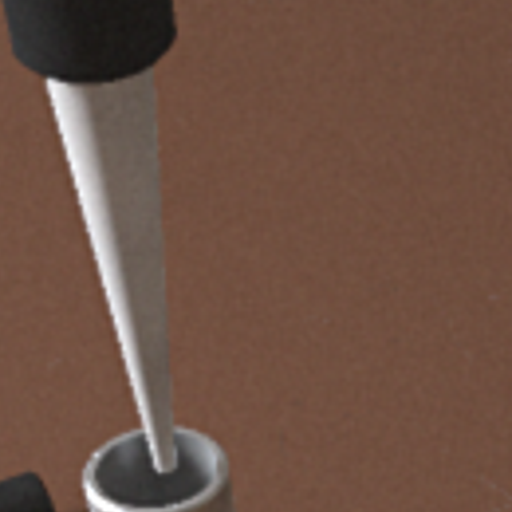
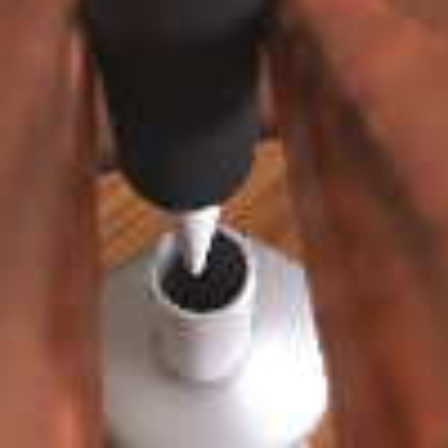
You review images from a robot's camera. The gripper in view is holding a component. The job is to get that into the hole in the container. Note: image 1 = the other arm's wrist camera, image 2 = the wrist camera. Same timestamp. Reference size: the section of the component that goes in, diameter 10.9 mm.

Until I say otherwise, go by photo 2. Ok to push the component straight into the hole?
Yes. It's lined up and straight, so guide it straight in.
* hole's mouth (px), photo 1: (156, 469)
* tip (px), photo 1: (165, 467)
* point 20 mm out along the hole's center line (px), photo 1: (130, 319)
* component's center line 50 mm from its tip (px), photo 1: (96, 49)
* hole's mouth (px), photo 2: (201, 269)
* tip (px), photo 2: (194, 268)
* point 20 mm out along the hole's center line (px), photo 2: (200, 231)
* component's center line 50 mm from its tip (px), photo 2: (186, 151)
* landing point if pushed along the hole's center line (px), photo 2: (194, 268)
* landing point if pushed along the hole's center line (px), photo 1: (166, 468)
